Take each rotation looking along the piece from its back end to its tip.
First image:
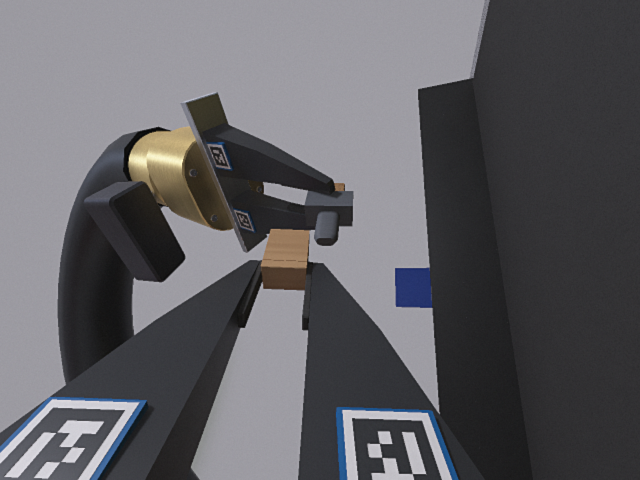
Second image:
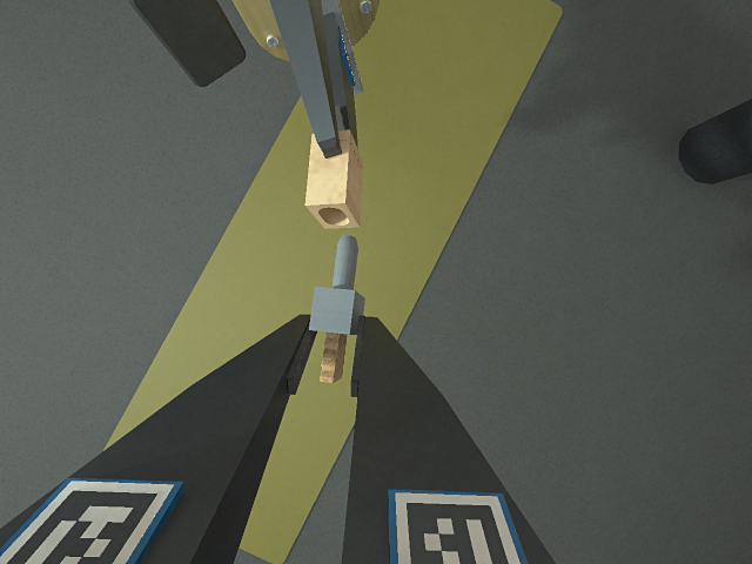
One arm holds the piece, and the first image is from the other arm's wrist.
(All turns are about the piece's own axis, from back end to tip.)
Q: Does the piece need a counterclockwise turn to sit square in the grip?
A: no

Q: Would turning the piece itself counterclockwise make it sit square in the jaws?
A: no
